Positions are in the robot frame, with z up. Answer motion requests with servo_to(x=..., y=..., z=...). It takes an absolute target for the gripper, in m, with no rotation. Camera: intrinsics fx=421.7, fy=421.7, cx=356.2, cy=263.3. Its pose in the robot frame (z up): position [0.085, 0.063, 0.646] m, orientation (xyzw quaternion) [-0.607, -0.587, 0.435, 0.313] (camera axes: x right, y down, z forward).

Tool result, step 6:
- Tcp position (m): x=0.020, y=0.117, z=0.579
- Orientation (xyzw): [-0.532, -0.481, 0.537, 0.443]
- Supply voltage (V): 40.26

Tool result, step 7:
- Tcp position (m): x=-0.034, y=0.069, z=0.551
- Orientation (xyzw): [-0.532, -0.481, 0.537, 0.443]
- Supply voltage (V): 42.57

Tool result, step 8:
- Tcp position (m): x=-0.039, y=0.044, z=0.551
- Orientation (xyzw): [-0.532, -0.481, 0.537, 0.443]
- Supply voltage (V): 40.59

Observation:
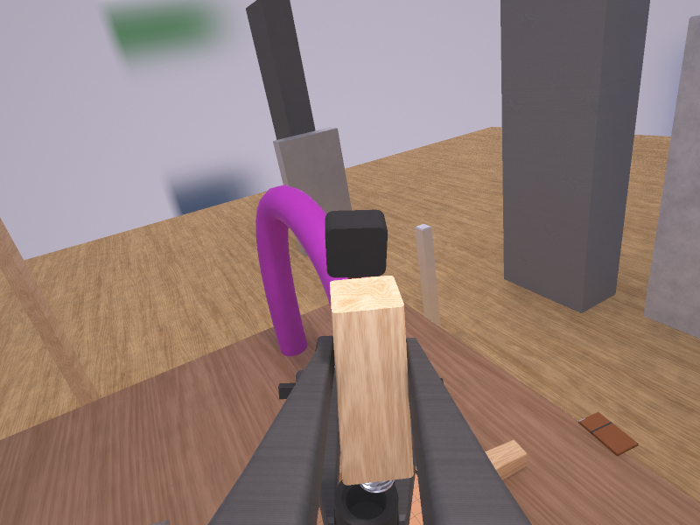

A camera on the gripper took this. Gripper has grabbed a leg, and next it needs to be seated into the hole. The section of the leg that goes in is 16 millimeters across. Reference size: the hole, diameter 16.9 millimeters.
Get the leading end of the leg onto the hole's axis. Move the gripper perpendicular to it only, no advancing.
servo_to(x=-0.035, y=0.040, z=0.552)
